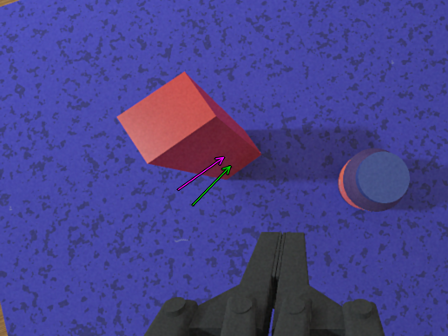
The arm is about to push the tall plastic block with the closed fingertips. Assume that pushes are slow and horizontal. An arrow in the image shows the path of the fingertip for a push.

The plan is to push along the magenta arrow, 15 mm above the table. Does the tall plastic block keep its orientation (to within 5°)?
Yes
